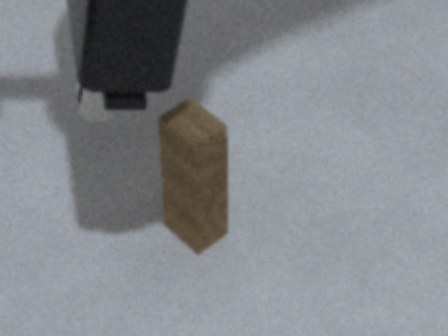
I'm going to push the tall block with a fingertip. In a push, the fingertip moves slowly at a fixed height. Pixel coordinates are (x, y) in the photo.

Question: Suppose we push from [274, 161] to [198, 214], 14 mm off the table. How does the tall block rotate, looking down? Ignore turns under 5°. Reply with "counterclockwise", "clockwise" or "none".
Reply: clockwise
